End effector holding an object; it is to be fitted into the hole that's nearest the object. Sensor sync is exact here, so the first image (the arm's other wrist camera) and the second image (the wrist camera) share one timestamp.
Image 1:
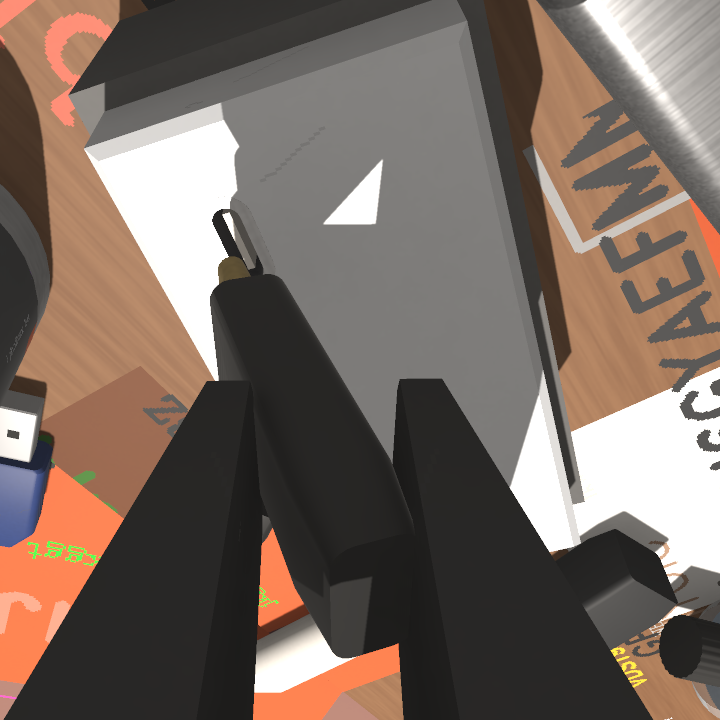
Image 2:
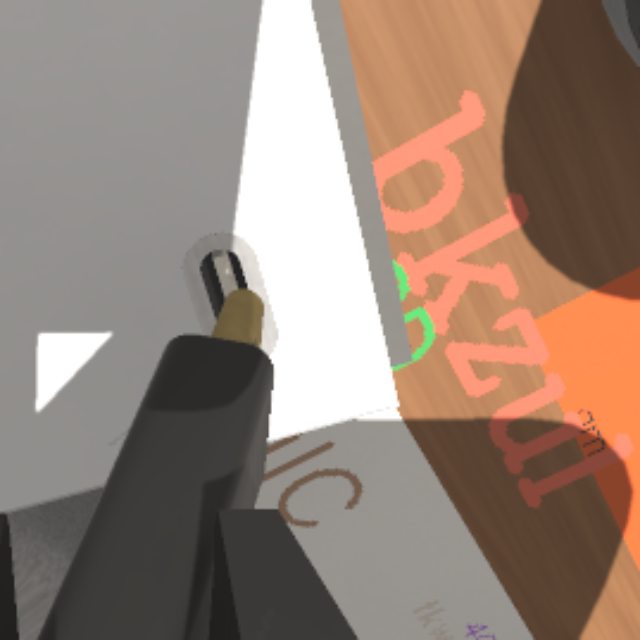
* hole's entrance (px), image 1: (238, 245)
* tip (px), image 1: (233, 296)
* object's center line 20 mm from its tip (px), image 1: (290, 418)
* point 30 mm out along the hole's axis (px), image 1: (204, 465)
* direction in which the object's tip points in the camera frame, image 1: [-0.34, -0.51, 0.79]
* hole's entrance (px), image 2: (231, 303)
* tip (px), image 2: (242, 341)
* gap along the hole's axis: 7.1 mm
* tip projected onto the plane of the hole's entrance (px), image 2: (232, 287)
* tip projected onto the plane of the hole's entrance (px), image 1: (239, 256)
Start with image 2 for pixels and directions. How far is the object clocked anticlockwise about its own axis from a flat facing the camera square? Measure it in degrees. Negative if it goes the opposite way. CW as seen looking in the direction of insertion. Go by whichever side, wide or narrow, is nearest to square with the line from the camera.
13
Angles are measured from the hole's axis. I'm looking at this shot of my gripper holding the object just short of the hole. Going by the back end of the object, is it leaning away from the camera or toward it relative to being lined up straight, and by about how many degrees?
Away from the camera, 2°
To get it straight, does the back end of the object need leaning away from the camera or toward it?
Toward the camera
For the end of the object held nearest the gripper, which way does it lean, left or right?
left
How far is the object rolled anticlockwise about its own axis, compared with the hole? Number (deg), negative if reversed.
-19
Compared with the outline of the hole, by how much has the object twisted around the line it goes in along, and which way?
Clockwise, 19°.
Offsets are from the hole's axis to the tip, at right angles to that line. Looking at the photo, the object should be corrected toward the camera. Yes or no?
No
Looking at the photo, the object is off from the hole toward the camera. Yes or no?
Yes
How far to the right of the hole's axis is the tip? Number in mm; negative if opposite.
0.3
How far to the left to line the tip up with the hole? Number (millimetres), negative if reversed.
0.3
